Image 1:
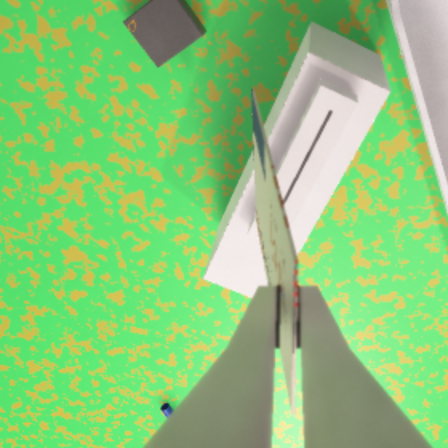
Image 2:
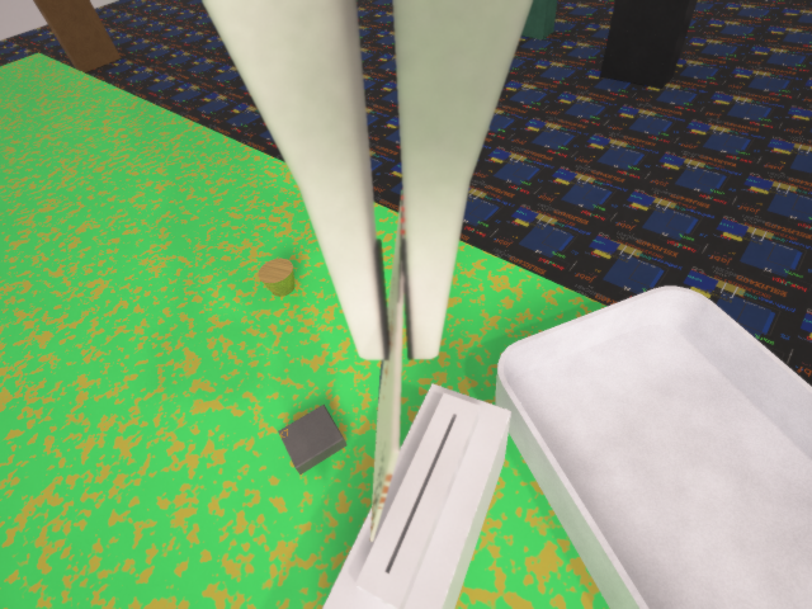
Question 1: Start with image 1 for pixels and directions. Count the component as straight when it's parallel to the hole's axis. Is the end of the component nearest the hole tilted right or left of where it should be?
left
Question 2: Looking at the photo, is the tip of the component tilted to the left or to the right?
To the left.
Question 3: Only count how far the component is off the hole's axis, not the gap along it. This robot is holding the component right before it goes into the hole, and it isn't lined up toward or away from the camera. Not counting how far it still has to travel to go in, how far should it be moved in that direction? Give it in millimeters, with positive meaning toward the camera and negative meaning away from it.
-6.4 mm
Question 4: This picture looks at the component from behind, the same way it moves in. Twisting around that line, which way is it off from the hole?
Counterclockwise.
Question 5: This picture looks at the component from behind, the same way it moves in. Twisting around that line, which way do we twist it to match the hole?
Clockwise.
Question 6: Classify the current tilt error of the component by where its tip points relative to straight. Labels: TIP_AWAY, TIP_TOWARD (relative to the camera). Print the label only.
TIP_TOWARD
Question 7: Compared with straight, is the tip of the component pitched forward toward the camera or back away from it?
The tip is pitched forward toward the camera.
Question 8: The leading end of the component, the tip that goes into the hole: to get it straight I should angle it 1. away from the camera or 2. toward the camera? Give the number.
1
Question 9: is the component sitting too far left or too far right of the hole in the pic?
too far left
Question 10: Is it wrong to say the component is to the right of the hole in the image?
Yes
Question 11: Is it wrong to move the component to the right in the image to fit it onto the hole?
No
